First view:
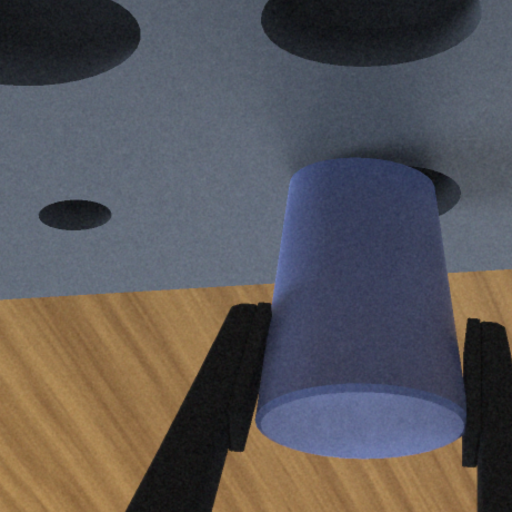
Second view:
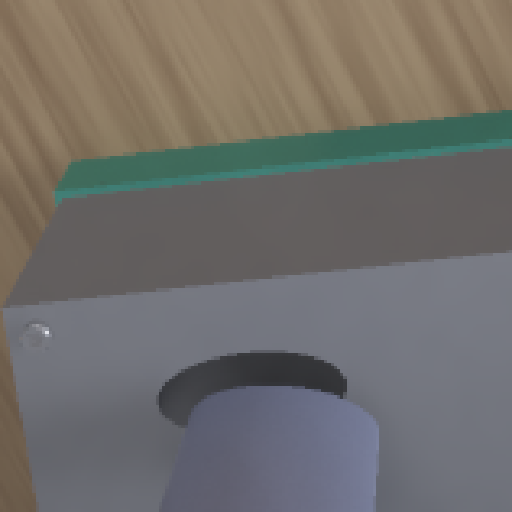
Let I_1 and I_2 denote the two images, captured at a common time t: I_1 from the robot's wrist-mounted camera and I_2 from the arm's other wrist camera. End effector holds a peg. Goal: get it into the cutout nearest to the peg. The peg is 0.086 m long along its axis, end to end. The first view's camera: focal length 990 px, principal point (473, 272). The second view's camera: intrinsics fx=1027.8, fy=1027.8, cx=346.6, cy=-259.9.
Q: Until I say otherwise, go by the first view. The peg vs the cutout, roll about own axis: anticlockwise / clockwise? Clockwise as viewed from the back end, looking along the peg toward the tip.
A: clockwise

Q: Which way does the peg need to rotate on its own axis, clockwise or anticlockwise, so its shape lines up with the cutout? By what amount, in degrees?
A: anticlockwise, 8 degrees
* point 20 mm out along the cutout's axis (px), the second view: (237, 487)
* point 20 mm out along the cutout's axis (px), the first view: (385, 233)
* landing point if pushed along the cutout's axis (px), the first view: (363, 181)
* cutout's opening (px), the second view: (251, 393)
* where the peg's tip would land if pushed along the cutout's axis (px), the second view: (285, 411)
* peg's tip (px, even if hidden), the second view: (284, 422)
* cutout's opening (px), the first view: (388, 196)

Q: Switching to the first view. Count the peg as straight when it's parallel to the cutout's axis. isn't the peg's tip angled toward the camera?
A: yes

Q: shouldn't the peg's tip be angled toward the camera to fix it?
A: no
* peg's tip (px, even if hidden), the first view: (362, 185)
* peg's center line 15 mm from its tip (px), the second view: (270, 490)
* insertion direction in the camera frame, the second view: [0.02, -0.10, 0.99]

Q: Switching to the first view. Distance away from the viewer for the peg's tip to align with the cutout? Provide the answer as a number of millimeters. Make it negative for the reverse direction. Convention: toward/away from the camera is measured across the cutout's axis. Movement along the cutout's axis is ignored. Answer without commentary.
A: +3

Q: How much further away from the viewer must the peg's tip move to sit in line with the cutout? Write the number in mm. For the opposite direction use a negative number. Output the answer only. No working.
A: +3
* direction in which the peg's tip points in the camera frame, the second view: [0.09, -0.06, 0.99]

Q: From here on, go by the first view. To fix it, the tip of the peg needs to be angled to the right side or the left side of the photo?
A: It needs to be angled to the right side.

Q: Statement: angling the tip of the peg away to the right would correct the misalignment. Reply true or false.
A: true
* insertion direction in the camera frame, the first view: [-0.04, -0.46, 0.88]
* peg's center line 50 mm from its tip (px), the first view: (363, 300)

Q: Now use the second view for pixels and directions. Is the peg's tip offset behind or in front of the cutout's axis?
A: behind

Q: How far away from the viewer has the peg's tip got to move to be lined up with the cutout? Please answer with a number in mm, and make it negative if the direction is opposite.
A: -3

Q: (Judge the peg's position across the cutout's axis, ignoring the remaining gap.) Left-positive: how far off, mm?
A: -6 mm
